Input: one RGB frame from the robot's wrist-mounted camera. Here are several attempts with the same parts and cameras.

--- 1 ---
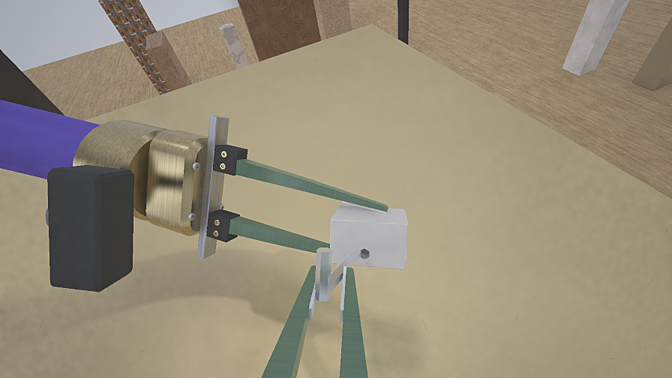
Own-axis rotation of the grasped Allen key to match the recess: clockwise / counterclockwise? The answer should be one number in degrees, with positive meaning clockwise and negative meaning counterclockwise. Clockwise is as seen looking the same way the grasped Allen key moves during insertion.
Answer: -1
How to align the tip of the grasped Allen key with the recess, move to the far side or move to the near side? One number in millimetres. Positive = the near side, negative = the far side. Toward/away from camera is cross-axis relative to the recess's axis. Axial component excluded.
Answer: -2
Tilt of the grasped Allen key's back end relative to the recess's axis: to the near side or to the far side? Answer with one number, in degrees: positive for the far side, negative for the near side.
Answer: 0
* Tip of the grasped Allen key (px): [356, 252]
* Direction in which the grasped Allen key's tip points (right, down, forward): [0.33, -0.10, 0.94]

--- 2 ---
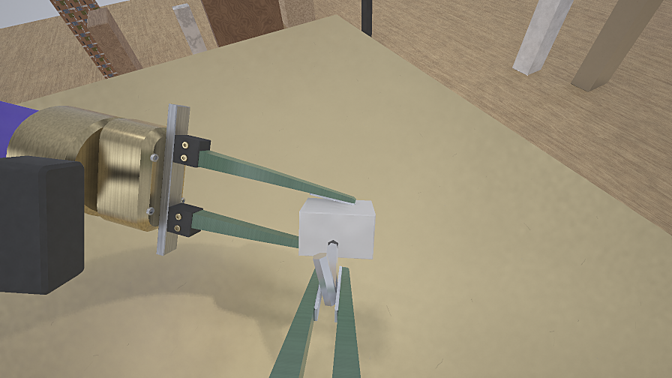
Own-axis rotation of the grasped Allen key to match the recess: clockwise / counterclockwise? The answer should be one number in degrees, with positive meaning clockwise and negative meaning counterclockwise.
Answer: 15
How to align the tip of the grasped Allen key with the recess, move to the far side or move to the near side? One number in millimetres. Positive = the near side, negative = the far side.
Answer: -1
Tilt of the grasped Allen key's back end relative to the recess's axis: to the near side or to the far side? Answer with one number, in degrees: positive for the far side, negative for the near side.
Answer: 0
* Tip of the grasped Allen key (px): [332, 247]
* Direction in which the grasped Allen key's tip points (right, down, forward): [0.00, -0.18, 0.98]

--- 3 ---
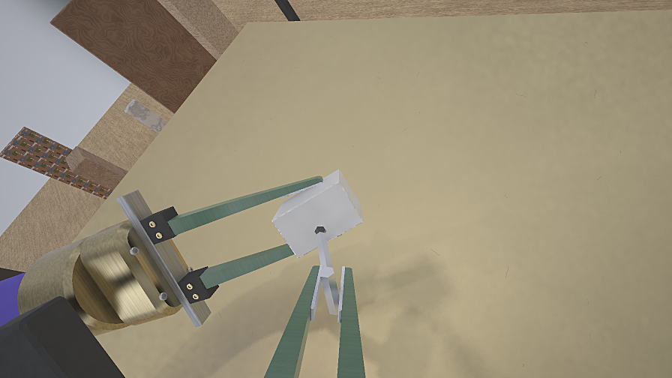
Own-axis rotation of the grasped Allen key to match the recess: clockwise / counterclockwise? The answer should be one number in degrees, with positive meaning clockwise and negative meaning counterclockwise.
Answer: -21
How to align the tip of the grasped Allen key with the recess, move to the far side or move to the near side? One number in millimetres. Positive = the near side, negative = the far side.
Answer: 1
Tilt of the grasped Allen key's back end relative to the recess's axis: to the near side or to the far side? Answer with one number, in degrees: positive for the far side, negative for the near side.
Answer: 10
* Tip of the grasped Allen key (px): [320, 236]
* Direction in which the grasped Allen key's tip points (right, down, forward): [-0.17, -0.41, 0.89]

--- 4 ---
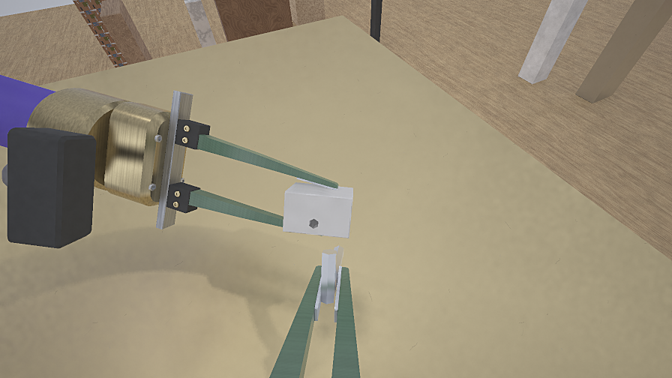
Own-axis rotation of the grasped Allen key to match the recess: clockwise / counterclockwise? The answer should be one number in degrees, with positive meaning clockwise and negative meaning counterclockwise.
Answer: 3
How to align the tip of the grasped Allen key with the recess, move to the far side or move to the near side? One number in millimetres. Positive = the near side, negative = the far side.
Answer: 1
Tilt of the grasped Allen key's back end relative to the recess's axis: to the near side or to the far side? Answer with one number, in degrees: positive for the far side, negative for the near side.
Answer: -2
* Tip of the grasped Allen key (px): [339, 250]
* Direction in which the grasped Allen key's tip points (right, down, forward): [0.09, -0.13, 0.99]

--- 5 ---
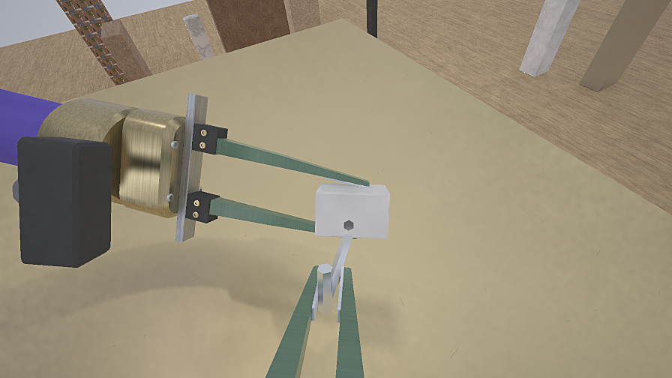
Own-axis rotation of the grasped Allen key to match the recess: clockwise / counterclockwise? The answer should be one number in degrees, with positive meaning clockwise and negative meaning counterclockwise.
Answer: -1
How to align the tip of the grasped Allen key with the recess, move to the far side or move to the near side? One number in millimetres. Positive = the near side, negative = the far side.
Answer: 3
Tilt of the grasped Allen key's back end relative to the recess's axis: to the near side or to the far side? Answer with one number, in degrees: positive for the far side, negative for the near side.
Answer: 14
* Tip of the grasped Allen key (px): [347, 238]
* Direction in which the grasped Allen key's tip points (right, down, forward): [0.21, -0.38, 0.90]

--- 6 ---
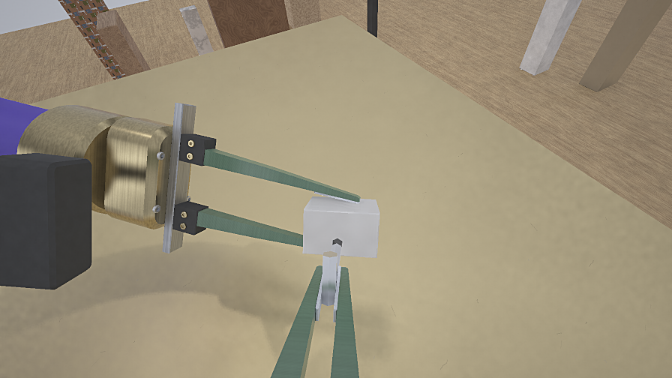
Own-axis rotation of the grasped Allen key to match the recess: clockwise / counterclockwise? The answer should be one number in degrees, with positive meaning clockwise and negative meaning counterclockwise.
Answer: 0
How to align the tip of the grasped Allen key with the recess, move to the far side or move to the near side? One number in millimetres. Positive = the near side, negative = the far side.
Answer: 0
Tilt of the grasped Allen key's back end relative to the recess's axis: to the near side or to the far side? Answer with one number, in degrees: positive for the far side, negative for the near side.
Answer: 0
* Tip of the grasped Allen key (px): [336, 248]
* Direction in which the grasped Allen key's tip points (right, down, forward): [0.05, -0.17, 0.98]

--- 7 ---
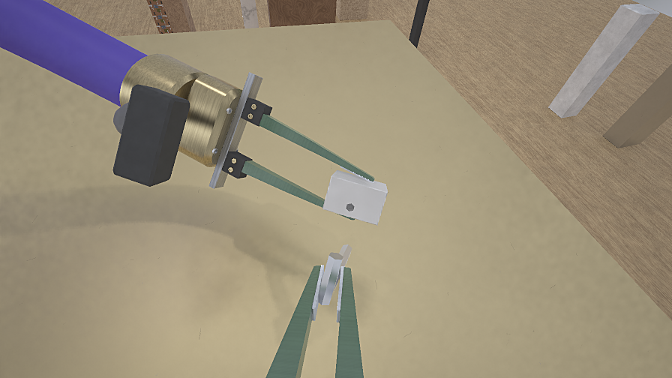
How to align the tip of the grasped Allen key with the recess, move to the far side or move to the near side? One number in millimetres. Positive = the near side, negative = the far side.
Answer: 7
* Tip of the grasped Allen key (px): [347, 249]
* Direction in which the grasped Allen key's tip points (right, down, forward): [0.20, -0.17, 0.97]

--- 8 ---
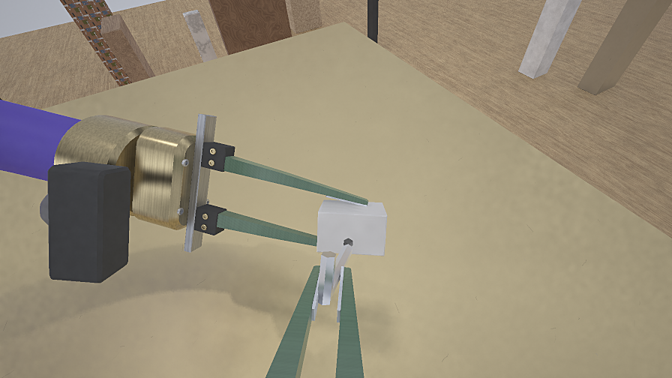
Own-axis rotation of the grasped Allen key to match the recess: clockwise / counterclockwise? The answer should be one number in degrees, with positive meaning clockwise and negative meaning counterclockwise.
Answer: -4
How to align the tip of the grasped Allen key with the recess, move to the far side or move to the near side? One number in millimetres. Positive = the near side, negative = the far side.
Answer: -5
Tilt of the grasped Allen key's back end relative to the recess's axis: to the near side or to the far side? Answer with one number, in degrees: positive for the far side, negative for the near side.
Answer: 1
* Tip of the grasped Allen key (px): [347, 249]
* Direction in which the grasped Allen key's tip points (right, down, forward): [0.22, -0.17, 0.96]
